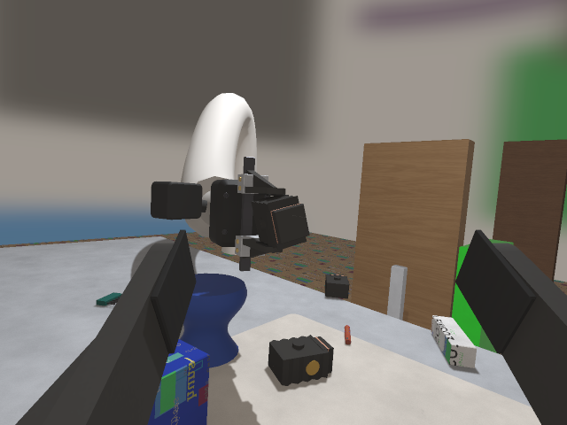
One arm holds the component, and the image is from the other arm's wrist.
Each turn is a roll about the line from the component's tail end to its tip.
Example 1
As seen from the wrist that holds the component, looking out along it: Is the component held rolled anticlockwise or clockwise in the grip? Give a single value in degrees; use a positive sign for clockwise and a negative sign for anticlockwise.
15.4

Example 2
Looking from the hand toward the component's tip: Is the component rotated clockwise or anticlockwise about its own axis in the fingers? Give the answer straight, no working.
Clockwise
